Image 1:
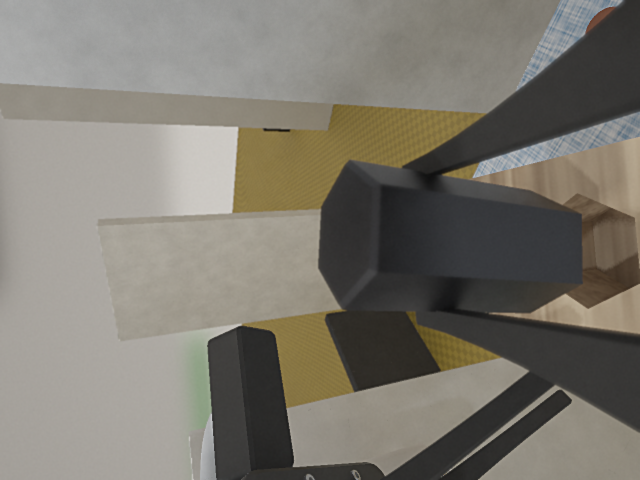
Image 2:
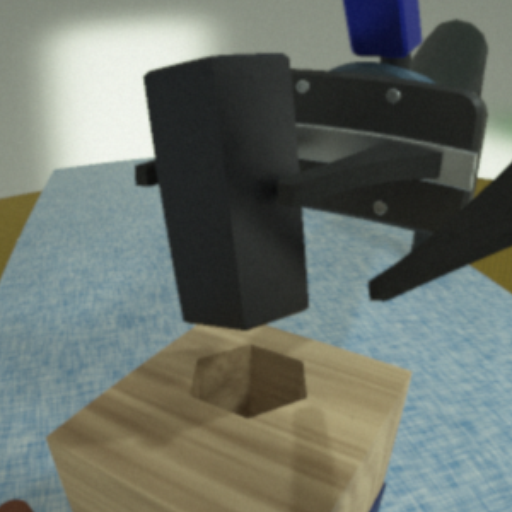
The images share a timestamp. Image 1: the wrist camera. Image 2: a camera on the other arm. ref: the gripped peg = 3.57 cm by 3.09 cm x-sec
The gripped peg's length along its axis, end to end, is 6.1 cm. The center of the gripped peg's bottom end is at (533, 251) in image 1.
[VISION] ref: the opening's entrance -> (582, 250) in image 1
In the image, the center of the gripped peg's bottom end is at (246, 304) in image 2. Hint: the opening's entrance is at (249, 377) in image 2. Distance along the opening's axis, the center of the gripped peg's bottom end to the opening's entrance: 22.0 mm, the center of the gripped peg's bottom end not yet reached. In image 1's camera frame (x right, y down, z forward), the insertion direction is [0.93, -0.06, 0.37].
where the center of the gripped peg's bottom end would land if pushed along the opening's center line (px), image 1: (585, 245)
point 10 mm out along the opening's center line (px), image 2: (249, 347)
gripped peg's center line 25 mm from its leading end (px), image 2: (234, 210)
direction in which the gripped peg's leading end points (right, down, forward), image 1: [0.93, 0.09, 0.36]
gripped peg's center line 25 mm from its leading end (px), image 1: (464, 244)
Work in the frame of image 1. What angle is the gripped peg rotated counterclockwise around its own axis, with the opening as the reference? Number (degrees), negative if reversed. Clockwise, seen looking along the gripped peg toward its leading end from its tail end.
1
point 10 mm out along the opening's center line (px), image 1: (559, 253)
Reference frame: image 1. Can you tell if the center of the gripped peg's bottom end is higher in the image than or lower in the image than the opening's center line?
higher
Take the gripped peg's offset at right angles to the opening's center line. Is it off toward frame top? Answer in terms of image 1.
Yes
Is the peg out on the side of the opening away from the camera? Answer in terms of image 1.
No
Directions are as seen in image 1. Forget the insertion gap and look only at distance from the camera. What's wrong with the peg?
Too close to the camera.
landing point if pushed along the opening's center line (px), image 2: (245, 373)
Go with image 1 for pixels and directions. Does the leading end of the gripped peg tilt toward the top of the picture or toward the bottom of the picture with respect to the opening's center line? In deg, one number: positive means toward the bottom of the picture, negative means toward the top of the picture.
9
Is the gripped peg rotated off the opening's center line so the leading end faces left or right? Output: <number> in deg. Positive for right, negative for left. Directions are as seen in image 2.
7
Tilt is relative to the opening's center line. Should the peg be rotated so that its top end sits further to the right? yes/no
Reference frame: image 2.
yes
